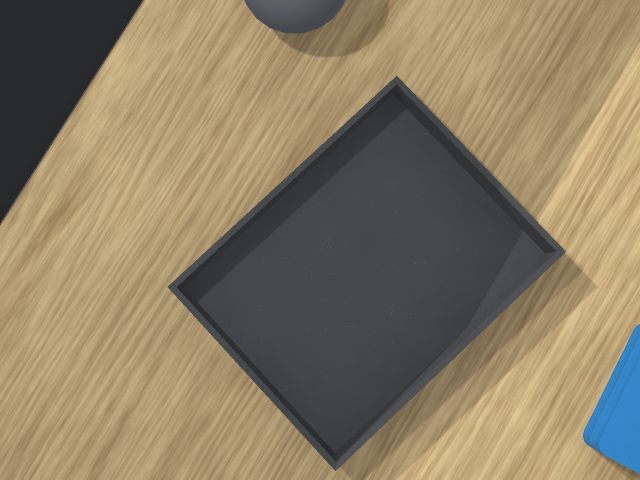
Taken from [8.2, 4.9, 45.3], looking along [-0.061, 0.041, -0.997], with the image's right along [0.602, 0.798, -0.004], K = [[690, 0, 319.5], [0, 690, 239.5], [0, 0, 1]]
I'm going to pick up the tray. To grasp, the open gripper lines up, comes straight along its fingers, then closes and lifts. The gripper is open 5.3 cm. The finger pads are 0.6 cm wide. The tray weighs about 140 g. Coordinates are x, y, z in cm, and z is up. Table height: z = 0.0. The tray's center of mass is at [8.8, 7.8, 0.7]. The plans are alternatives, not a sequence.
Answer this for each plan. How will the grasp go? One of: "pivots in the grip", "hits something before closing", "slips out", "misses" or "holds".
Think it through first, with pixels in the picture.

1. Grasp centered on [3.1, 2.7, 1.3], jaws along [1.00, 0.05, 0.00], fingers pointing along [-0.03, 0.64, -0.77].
Open fingertips: [220, 215] and [273, 278]
Their height above the table: 1.3 cm
Way in: clear.
The fingers overlap it by 1.9 cm from their tips.
Width at the pads: 0.4 cm
Once gripped, the pads press on it head-on.
Weight: about 140 g
Center of mass: [364, 270]
The pads can hold that.
Answer: holds

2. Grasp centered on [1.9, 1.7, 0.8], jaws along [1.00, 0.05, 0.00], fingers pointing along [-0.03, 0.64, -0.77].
Open fingertips: [198, 211] and [250, 274]
Their height above the table: 0.8 cm
Way in: clear.
The fingers overlap it by 2.5 cm from their tips.
Width at the pads: 0.3 cm
Once gripped, the pads press on it head-on.
Weight: about 140 g
Center of mass: [364, 270]
The pads can hold that.
Answer: holds

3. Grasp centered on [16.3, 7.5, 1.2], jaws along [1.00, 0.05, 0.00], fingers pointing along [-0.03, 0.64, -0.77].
Open fingertips: [406, 335] and [461, 400]
Their height above the table: 1.2 cm
Way in: clear.
The fingers overlap it by 1.9 cm from their tips.
Width at the pads: 0.4 cm
Once gripped, the pads press on it head-on.
Weight: about 140 g
Center of mass: [364, 270]
The pads can hold that.
Answer: holds

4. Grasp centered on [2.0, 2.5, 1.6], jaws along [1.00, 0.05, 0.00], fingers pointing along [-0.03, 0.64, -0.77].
Open fingertips: [207, 203] and [260, 266]
Their height above the table: 1.6 cm
Way in: clear.
The fingers overlap it by 1.3 cm from their tips.
Width at the pads: 0.4 cm
Once gripped, the pads press on it head-on.
Weight: about 140 g
Center of mass: [364, 270]
The pads can hold that.
Answer: holds
